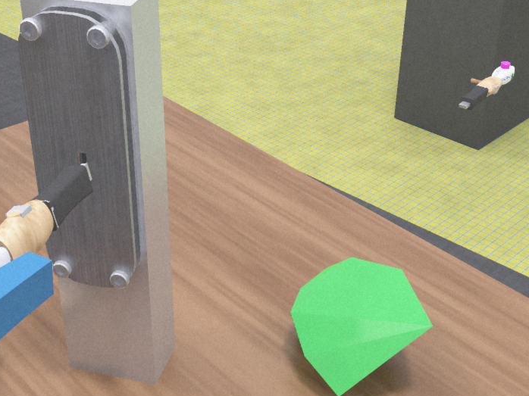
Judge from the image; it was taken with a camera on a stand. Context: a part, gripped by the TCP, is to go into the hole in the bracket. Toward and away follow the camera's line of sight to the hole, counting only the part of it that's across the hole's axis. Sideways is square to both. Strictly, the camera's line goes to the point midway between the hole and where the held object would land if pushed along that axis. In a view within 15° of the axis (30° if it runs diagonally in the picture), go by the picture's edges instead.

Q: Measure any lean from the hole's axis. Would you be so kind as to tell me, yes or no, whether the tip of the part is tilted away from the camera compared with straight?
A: Yes
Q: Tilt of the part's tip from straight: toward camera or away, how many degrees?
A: Away, 3.3°
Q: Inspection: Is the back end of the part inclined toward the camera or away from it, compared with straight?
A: The back end is inclined 3.3° toward the camera.
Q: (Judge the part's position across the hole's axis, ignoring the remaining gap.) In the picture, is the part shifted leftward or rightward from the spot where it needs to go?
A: It's shifted rightward.
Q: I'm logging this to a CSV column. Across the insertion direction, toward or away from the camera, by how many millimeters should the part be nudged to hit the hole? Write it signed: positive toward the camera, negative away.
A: -20.1
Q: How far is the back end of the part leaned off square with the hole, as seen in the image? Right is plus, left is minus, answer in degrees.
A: -2.5°
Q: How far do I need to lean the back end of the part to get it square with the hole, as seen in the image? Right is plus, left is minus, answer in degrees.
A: 2.5°
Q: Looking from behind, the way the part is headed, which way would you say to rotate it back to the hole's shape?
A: Clockwise.
